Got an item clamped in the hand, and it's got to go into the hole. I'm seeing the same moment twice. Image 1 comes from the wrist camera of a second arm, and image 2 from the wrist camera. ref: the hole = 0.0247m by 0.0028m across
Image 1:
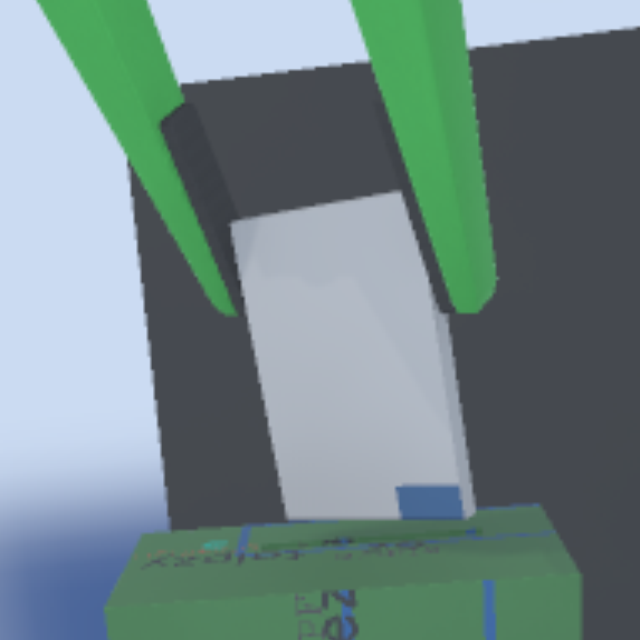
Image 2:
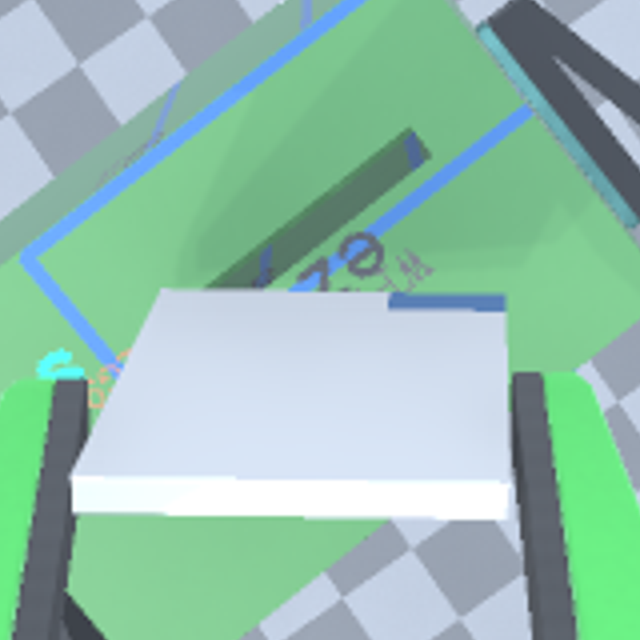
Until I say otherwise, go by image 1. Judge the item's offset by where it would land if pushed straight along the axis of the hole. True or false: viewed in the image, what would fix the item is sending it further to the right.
False
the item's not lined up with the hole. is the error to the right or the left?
to the right
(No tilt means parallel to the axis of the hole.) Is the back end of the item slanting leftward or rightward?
It slants leftward.
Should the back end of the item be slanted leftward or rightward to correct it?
It should be slanted rightward.
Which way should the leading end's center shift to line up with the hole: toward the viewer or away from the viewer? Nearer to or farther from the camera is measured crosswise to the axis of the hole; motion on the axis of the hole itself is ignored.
Away
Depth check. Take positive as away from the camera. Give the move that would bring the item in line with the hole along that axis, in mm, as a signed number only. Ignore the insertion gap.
+4.7
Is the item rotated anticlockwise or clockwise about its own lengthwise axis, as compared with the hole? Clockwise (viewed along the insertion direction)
Clockwise
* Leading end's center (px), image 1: (377, 517)
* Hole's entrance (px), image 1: (372, 539)
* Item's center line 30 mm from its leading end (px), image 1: (327, 225)
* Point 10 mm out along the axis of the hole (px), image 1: (366, 449)
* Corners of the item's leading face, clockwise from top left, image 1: (287, 520), (299, 515), (476, 514), (464, 520)
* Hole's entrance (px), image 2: (284, 248)
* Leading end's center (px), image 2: (333, 305)
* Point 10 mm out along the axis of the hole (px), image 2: (283, 283)
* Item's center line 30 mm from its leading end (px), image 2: (293, 484)
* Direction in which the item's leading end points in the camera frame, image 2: [-0.02, -0.11, 0.99]
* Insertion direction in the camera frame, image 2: [-0.10, -0.04, 0.99]
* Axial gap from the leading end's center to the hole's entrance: 3.4 mm
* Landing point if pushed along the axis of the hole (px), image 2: (333, 292)
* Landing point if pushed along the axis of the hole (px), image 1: (379, 549)
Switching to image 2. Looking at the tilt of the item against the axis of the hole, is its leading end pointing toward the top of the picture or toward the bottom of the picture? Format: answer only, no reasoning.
Up
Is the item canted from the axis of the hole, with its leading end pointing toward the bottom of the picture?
No
